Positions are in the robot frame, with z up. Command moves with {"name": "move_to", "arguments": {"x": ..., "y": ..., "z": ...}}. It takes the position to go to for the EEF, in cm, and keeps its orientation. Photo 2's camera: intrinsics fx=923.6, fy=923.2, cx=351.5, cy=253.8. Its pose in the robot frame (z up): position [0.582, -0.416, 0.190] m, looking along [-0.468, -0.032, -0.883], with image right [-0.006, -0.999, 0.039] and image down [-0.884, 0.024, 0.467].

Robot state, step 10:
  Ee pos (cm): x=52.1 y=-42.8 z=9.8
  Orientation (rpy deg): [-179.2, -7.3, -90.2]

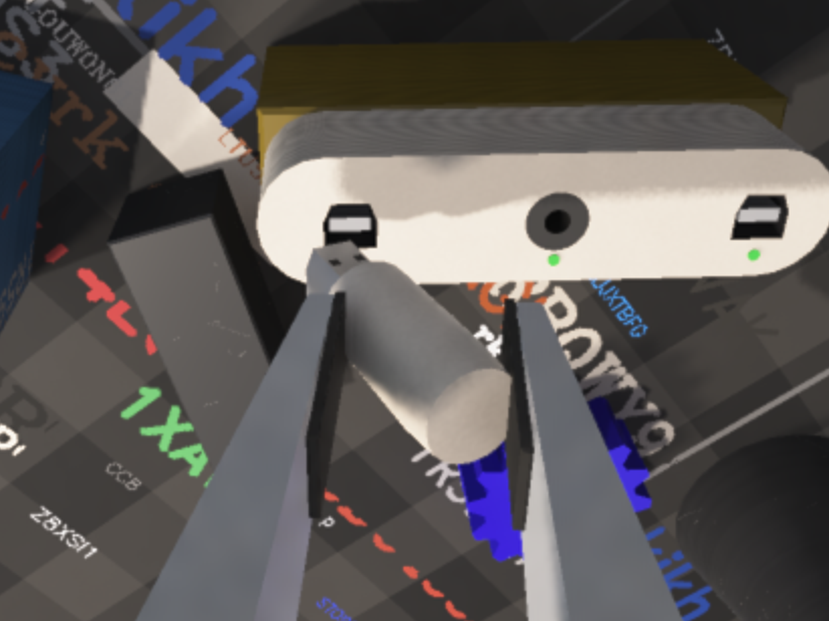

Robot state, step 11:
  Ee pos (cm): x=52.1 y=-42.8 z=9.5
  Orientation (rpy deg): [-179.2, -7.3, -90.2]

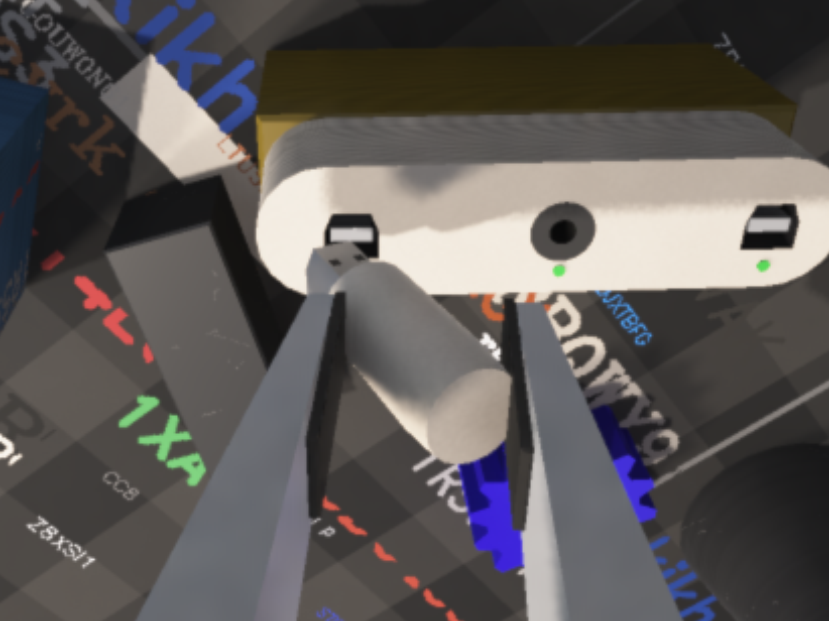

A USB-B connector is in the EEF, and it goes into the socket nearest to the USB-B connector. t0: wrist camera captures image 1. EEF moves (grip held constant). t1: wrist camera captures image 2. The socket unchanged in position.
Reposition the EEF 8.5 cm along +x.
{"name": "move_to", "arguments": {"x": 60.6, "y": -42.8, "z": 9.5}}
